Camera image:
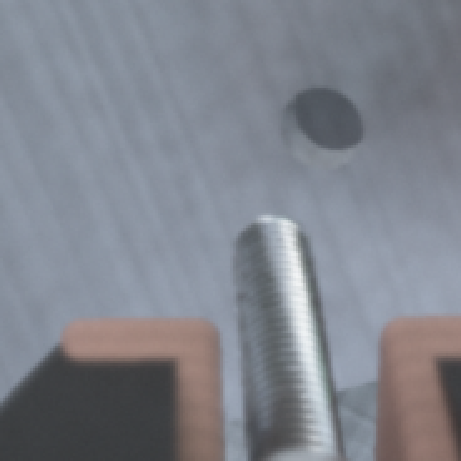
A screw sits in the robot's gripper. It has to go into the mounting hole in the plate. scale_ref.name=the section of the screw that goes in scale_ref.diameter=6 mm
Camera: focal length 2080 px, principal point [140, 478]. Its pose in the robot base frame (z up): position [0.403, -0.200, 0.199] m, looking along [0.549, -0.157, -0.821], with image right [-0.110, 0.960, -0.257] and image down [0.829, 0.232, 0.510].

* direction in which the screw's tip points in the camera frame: [0.01, -0.50, 0.86]
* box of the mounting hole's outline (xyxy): [280, 87, 363, 169]
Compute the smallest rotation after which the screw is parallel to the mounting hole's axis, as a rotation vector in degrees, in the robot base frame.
[16, -1, 1]
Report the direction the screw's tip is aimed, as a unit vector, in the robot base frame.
[0.06, -0.24, -0.97]
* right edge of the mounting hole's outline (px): [362, 132]
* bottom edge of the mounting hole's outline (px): [319, 169]
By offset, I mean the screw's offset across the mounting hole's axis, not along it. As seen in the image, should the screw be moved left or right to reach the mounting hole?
Right
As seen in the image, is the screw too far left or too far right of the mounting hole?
Too far left
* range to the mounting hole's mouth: 16.0 cm
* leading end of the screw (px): [272, 251]
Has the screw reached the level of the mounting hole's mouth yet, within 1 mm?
no
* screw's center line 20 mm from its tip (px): [286, 379]
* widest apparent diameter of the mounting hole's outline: 84 px
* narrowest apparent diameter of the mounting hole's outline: 79 px
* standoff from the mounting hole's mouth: 11.1 mm
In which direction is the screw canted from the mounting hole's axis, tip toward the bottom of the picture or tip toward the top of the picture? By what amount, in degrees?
2.8° up
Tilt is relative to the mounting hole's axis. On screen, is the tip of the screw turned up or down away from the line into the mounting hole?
up
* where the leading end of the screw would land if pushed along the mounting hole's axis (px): [306, 201]
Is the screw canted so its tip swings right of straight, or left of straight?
Left
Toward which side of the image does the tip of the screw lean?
Left
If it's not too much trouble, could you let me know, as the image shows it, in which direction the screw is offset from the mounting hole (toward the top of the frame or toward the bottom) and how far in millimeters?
Toward the bottom of the frame, 5.9 mm
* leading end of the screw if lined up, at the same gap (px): [287, 175]
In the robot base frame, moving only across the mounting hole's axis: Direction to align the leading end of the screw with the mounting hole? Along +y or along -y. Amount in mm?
0.2 mm +y
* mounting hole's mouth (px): [321, 128]
